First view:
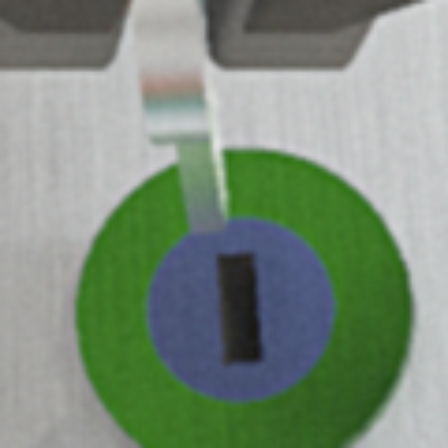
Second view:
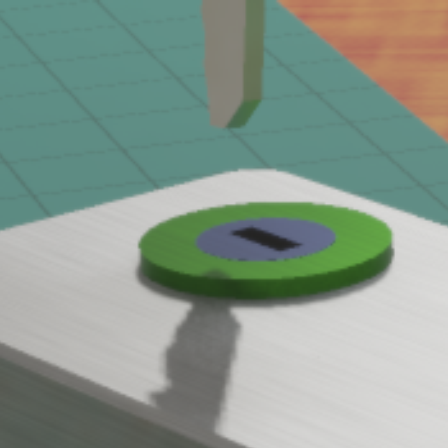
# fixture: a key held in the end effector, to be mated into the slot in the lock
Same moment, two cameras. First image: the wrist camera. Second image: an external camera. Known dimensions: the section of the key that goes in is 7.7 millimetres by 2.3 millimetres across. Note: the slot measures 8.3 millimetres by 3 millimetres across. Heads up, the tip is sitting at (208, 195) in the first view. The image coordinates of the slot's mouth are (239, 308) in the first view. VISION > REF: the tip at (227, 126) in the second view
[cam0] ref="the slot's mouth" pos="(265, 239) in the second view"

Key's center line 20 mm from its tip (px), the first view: (189, 82)
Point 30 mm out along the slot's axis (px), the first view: (152, 187)
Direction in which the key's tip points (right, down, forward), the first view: [0.20, 0.45, 0.87]
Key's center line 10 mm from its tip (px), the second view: (230, 21)
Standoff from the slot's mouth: 10.1 mm
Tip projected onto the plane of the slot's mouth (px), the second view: (231, 227)
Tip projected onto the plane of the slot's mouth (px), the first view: (234, 234)
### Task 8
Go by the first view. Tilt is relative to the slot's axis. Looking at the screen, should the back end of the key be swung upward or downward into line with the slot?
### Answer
downward
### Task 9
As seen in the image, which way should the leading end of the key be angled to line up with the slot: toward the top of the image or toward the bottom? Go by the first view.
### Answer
top
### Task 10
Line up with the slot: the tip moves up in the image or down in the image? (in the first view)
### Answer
Down
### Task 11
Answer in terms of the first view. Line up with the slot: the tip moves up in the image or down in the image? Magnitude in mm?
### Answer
5.6 mm down
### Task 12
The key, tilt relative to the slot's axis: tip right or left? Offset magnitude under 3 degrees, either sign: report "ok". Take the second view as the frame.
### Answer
Left
